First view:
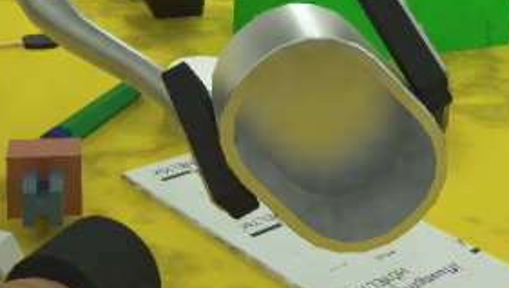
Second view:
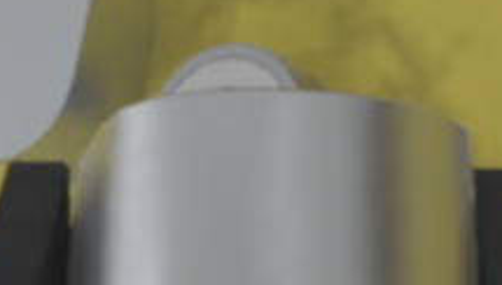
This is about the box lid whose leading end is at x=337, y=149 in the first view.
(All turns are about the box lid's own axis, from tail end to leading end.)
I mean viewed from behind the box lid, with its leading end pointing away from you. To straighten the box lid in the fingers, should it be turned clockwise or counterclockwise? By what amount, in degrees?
Counterclockwise, 15°

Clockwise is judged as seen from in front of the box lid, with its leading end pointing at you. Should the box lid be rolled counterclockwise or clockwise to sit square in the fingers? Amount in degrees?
Clockwise, 15°

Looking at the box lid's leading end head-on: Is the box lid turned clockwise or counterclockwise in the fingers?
Counterclockwise

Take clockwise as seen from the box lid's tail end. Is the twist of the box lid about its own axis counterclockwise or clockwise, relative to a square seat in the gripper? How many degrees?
Clockwise, 15°
